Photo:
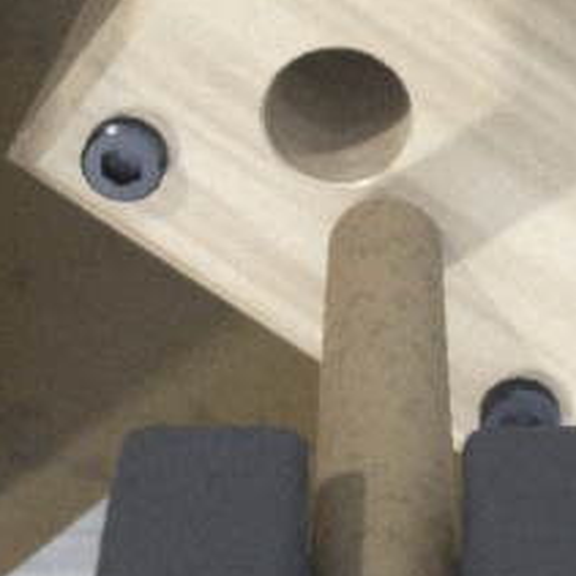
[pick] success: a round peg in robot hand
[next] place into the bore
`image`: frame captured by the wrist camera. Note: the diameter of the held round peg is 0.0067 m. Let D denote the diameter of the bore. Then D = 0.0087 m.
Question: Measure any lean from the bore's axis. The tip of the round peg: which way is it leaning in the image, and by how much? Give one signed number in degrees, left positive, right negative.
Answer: 3°
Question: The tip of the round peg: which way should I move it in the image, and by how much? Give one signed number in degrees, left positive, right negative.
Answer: -3°
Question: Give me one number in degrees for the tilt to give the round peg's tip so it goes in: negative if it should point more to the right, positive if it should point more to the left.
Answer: -3°
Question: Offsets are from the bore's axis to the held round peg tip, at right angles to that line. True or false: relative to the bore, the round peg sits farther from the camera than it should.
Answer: True
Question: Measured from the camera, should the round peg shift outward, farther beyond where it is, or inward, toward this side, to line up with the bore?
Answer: Inward
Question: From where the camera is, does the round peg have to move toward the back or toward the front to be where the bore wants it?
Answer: front
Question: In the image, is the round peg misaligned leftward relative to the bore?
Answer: No
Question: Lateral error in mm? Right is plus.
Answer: 4 mm
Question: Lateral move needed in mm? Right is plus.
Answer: -4 mm
